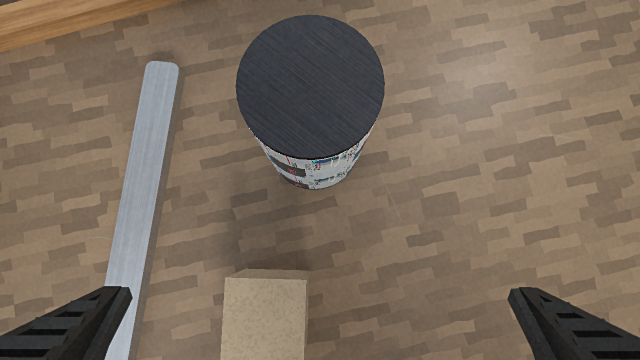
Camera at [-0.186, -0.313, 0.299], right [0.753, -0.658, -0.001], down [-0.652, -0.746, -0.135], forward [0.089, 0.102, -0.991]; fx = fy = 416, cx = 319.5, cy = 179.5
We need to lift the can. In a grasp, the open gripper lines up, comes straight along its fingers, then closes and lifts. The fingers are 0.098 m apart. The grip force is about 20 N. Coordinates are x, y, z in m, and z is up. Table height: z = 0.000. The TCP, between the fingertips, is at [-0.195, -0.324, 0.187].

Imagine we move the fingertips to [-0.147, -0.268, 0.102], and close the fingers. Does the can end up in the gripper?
Yes.

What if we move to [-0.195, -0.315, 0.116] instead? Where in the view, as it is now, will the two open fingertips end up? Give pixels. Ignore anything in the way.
[194, 255] and [421, 256]

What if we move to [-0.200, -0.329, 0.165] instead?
[162, 304] and [476, 305]

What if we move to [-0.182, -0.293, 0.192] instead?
[93, 166] and [470, 167]

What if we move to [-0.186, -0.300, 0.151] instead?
[158, 210] and [435, 211]

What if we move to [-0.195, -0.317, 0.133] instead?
[183, 261] and [435, 262]
